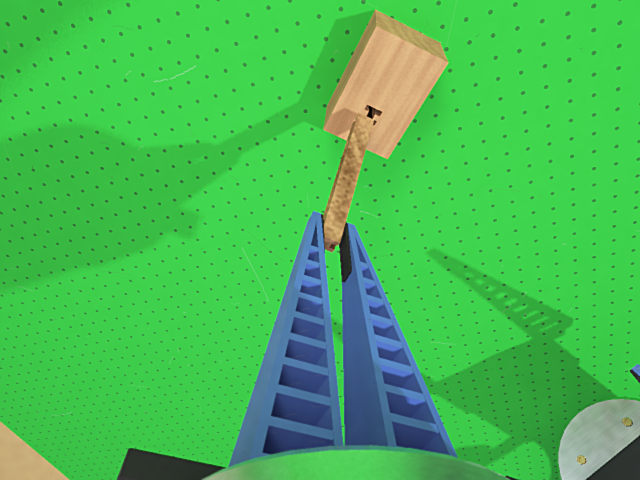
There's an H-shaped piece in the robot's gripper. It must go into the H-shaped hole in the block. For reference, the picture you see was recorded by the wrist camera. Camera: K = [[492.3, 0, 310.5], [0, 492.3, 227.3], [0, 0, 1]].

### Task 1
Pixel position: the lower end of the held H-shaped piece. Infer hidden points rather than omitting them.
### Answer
(362, 121)

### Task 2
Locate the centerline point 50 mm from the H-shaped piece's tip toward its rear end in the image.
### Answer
(338, 203)

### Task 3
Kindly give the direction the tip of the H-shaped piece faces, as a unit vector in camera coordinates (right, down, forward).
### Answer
[0.25, -0.77, 0.58]

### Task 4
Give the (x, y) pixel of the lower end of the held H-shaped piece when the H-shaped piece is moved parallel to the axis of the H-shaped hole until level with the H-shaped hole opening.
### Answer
(363, 113)

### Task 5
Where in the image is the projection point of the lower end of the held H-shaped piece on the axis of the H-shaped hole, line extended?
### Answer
(370, 123)

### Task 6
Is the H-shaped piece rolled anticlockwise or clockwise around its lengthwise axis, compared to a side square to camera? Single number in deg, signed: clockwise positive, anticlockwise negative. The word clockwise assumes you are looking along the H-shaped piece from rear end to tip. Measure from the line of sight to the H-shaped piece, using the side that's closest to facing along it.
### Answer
12

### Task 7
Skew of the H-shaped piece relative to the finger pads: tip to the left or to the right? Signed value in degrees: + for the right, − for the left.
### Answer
7

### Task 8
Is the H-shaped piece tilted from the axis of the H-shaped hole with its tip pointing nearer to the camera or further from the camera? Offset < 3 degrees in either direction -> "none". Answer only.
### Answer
Nearer

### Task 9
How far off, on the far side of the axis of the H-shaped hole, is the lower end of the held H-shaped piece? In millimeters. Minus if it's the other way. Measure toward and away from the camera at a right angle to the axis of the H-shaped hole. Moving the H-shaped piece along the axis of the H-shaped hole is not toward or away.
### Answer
-1

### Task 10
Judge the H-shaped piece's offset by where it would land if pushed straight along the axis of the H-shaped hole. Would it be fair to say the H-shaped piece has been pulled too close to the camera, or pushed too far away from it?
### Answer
pulled

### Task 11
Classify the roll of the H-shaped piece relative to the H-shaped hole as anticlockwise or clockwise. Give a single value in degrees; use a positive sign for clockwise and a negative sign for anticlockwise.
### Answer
-2

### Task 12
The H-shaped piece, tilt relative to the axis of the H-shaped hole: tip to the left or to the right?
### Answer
Right

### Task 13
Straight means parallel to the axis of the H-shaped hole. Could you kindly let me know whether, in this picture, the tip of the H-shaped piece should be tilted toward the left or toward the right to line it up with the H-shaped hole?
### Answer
The tip should be tilted toward the left.

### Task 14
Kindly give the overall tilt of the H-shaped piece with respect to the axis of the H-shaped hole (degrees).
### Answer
18 degrees
